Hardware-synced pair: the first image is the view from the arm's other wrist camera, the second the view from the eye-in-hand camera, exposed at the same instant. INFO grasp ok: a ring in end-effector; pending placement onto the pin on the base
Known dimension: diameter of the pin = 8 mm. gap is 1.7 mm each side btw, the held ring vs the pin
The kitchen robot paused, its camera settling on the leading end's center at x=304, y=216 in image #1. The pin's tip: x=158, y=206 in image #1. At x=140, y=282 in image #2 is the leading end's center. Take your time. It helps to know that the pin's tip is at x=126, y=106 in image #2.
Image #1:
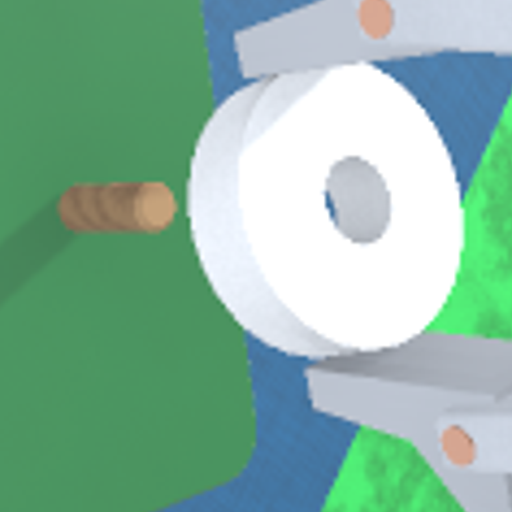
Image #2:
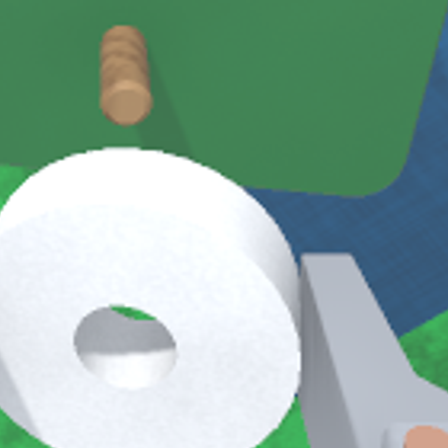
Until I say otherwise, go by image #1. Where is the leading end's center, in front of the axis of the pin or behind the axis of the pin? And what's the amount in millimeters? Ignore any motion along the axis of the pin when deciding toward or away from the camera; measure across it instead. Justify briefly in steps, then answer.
Image #1: leading end at x=304, y=216, pin at x=158, y=206
Image #2: leading end at x=140, y=282, pin at x=126, y=106
Let g be the gap along the axis, d the offset away from image #1's camera, and s the offset downward in image #1
s ≈ 1.7 mm
In image #1 it looks 19.2 mm out along the axis: 0.6 g + 0.8 d - 0.01 s = 19.2
In image #2 it looks 20.9 mm out along the axis: 0.48 g - 0.83 d + 0.27 s = 20.9
Solving: g = 36.6 mm, d = -3.4 mm
Final answer: 3.4 mm in front

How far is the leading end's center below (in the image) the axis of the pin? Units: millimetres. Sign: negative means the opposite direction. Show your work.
Leading end at x=304, y=216, pin at x=158, y=206
Gap along the axis ≈ 36.6 mm
Pushed straight on, it lands at x=141, y=217
Its miss has a component of 10.9 px toward the bottom of the picture
Scale that way ≈ 6.44 px/mm
Offset = 10.9 / 6.44 = 1.7 mm
Final answer: 1.7

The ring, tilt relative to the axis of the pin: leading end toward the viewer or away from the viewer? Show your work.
Leading end at x=304, y=216
10 mm back along its center line: x=354, y=201
If it were straight, that would be at x=359, y=215
The difference has a component of 3.1 px toward the viewer
At about 5.5 px/mm, that's 3.1 / 5.5 = 0.6 mm
Its rear end leans asin(0.6 / 10) = 3° that way, so its leading end points away from the viewer
Final answer: Away

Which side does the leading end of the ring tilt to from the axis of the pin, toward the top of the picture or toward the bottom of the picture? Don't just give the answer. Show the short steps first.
Leading end at x=304, y=216
10 mm back along its center line: x=354, y=201
If it were straight, that would be at x=359, y=215
The difference has a component of 14.3 px toward the top of the picture
At about 7.91 px/mm, that's 14.3 / 7.91 = 1.8 mm
Its rear end leans asin(1.8 / 10) = 10° that way, so its leading end points toward the bottom of the picture
Final answer: Down
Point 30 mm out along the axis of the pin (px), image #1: x=289, y=203
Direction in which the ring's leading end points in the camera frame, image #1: [-0.62, 0.19, 0.76]
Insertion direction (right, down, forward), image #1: [-0.68, 0.01, 0.74]
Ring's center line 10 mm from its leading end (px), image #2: x=126, y=342
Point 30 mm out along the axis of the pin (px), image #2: x=132, y=223
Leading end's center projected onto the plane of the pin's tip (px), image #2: x=131, y=127
